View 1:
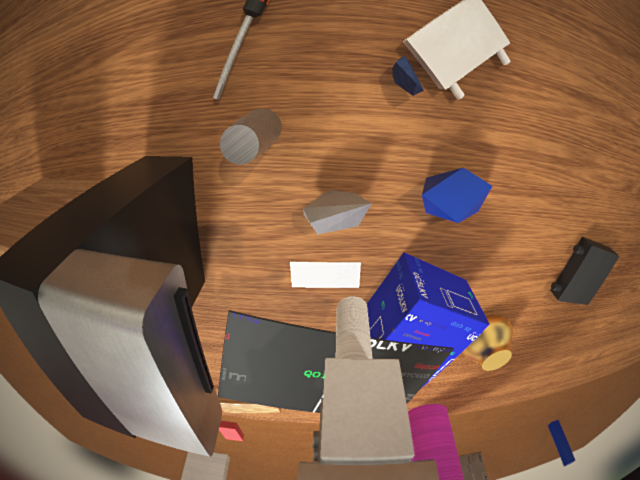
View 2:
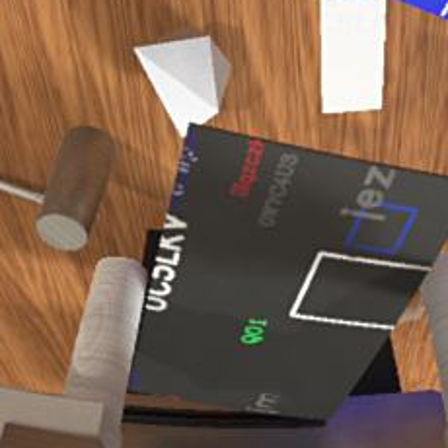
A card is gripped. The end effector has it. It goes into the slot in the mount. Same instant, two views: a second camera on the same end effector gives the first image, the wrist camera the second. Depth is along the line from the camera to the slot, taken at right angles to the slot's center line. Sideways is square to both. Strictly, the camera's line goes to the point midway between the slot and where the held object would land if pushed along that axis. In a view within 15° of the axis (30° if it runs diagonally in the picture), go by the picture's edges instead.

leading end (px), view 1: (221, 360)
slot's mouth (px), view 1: (200, 350)
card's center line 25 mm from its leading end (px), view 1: (286, 373)
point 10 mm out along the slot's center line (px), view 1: (225, 354)
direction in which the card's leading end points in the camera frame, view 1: [-0.94, -0.24, -0.24]
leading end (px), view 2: (231, 408)
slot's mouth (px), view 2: (220, 416)
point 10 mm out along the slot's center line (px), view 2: (220, 401)
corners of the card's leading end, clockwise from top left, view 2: (133, 388), (324, 417), (324, 420), (133, 391)
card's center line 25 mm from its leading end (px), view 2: (254, 358)
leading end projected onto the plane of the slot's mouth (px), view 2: (231, 420)
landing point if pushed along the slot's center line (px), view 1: (200, 357)
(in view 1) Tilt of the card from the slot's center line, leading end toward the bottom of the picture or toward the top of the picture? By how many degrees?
4 degrees up
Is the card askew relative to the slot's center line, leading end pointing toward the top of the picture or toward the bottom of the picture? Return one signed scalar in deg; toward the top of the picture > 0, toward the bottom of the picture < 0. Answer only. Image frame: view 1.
4
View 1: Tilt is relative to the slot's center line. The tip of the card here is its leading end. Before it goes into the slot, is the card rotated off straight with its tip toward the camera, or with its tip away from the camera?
It's rotated with its tip toward the camera.
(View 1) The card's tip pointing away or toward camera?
toward
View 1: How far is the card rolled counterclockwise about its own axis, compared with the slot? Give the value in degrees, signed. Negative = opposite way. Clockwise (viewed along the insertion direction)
-2
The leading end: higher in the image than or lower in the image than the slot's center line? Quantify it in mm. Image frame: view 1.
2.5 mm lower
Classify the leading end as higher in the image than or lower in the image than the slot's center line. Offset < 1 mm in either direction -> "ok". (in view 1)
lower
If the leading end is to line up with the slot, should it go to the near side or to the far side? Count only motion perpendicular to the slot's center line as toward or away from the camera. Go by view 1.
near side
